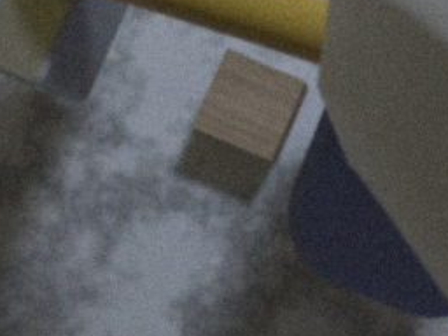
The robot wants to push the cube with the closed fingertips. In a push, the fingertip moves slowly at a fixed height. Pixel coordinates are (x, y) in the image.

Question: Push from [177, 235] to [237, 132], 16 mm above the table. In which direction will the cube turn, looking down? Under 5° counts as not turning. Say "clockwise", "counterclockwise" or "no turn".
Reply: no turn
